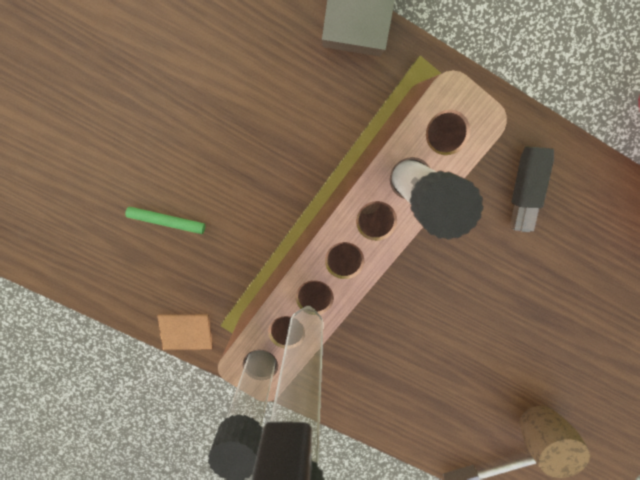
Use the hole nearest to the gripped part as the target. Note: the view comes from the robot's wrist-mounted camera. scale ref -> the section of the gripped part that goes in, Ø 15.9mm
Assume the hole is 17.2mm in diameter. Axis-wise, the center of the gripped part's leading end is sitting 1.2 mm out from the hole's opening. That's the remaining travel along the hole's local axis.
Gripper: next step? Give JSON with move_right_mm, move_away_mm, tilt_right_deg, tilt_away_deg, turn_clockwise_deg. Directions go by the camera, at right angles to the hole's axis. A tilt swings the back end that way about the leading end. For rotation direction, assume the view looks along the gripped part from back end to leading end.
{"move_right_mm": 2.6, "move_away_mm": -6.2, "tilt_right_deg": 0, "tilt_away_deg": 0, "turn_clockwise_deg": 0}
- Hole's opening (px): [314, 298]
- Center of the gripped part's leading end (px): [308, 309]
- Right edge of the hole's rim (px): [331, 299]
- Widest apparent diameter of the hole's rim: 34 px
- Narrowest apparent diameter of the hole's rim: 30 px
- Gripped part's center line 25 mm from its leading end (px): [305, 335]
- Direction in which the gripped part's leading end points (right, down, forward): [0.03, -0.31, 0.95]
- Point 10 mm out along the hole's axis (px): [313, 307]
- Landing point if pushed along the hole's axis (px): [308, 308]
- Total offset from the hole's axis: 7 mm
